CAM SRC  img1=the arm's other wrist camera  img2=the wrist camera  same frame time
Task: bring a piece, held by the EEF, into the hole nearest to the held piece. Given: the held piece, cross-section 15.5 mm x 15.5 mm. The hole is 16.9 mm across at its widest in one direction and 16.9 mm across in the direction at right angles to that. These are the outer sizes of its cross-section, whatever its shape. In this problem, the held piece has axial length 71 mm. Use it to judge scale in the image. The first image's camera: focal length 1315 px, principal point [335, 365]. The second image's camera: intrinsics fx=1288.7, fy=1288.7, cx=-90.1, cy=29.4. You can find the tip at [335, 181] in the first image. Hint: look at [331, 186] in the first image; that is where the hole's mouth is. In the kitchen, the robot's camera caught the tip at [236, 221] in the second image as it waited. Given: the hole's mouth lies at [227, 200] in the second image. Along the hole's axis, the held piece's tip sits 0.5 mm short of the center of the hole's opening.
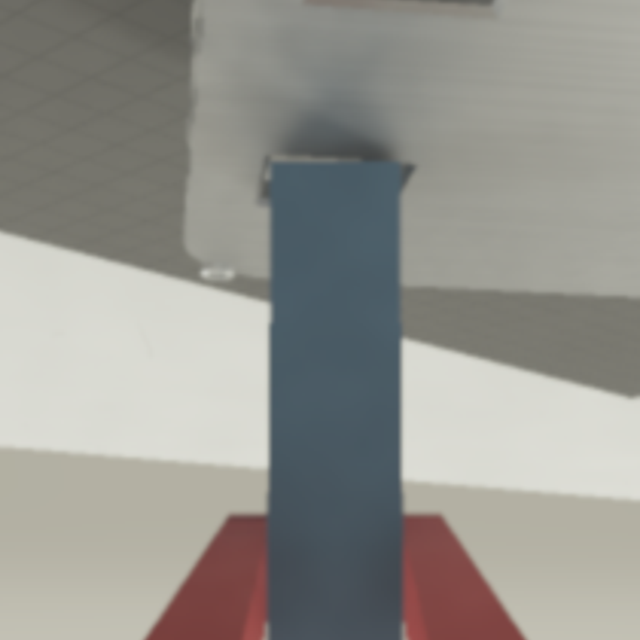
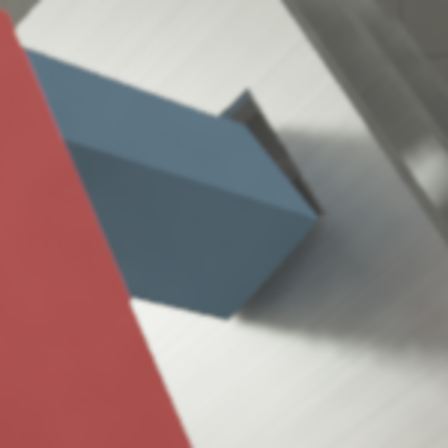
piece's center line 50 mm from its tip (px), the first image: [335, 586]
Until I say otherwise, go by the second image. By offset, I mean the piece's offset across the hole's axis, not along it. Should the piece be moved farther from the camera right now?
Yes
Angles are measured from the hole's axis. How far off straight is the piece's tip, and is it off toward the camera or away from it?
2°, toward the camera
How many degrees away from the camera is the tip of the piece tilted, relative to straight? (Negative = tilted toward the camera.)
-2°
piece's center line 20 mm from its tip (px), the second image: [105, 182]
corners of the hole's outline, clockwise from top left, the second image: [148, 189], [246, 96], [317, 213], [208, 307]
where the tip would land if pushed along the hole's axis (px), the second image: [239, 222]
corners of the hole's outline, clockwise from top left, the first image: [271, 157], [409, 166], [385, 211], [259, 204]
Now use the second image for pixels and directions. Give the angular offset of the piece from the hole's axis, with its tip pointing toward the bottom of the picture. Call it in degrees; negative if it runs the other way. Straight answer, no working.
+1
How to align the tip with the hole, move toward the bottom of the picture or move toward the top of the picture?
up
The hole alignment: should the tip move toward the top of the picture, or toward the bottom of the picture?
up
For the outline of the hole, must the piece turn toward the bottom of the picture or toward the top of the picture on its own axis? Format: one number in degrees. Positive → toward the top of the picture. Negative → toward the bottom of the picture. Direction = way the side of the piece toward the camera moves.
-8
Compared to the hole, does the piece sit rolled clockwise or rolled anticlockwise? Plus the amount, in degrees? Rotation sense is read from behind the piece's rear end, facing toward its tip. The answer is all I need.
anticlockwise, 8 deg
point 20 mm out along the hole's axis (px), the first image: [330, 338]
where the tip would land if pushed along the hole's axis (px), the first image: [335, 177]
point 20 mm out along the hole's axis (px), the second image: [102, 164]
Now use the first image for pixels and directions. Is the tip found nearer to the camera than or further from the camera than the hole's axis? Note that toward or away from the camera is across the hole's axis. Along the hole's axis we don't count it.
nearer
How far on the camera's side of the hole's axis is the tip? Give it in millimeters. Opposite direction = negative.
+3.1
